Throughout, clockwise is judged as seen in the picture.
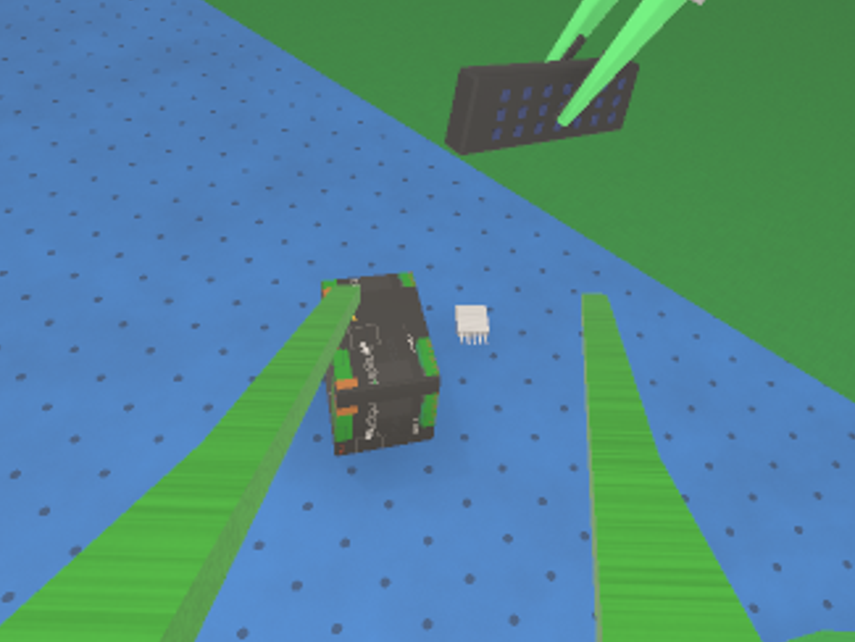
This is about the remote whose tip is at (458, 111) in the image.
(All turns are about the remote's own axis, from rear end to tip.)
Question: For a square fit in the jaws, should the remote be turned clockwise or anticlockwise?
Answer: clockwise
